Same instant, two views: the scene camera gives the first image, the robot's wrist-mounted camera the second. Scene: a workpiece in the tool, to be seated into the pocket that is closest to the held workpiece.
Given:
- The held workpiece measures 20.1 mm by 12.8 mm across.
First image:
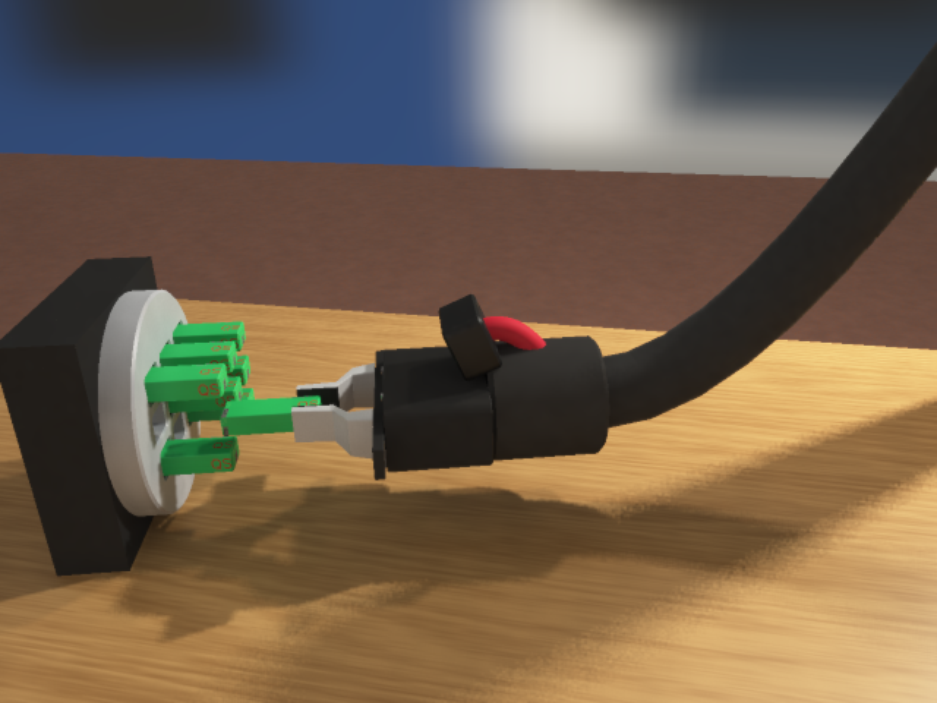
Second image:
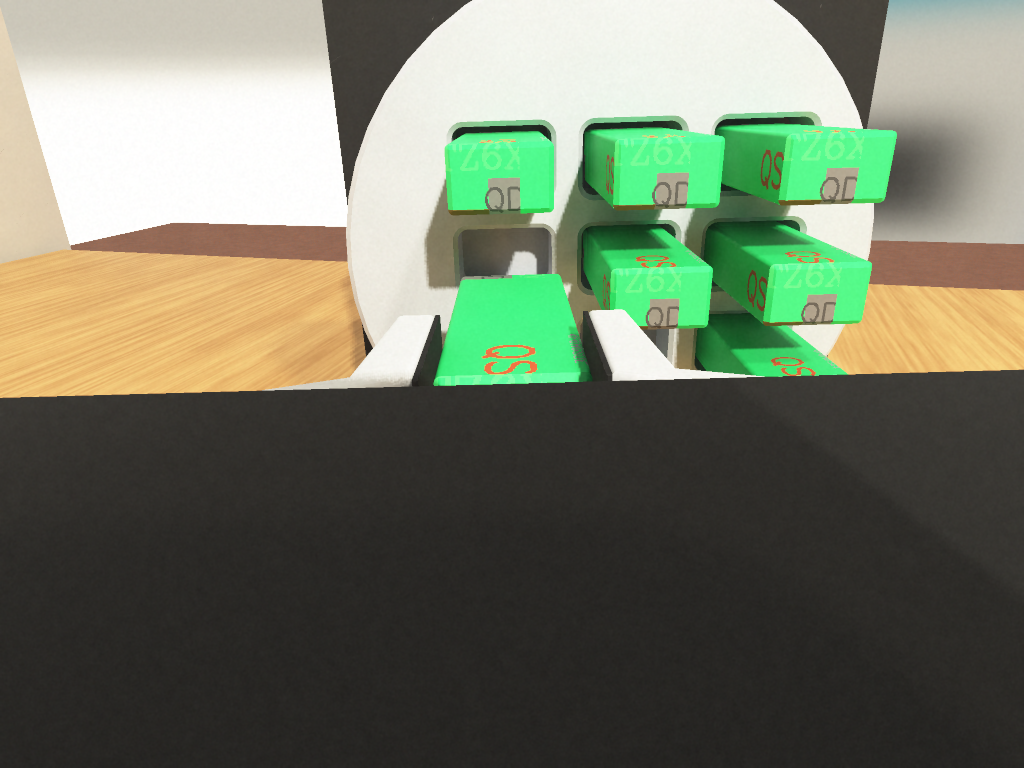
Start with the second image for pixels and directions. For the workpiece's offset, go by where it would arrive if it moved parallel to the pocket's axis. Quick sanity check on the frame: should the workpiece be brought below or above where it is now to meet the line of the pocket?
Above
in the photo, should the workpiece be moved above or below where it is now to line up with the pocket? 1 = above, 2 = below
1
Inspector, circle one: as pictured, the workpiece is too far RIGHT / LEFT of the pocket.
Right
